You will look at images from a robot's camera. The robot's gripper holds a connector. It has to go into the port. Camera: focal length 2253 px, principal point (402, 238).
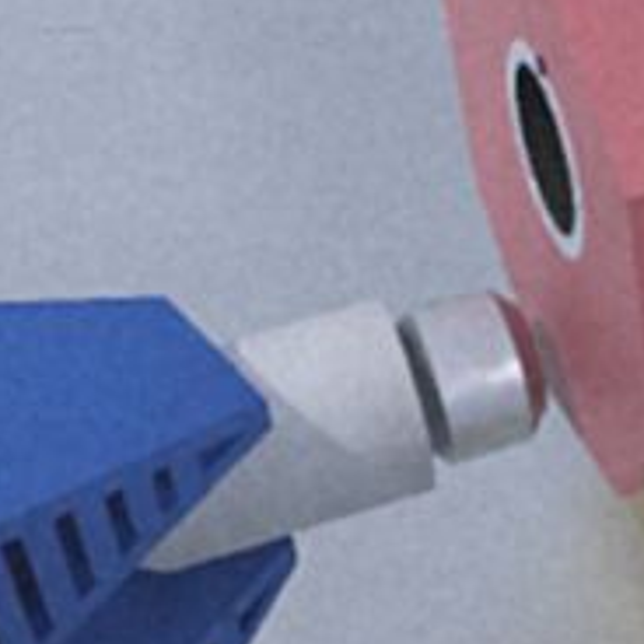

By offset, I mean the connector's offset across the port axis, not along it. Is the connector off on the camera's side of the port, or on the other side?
the other side
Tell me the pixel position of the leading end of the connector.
(528, 356)
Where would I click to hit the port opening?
(544, 149)
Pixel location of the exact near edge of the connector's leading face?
(538, 356)
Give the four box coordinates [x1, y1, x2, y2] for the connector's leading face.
[510, 302, 547, 411]
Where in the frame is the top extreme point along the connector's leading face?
(512, 302)
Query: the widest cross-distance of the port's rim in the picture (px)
182
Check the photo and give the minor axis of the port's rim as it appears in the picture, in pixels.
39
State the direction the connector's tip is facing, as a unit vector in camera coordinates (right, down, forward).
[0.95, -0.28, 0.13]
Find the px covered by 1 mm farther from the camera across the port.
2.3
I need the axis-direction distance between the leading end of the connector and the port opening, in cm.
0.24
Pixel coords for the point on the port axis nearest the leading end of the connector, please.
(521, 156)
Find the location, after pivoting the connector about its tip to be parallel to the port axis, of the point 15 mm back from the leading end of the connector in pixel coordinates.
(396, 394)
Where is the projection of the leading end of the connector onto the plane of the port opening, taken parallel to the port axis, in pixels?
(549, 350)
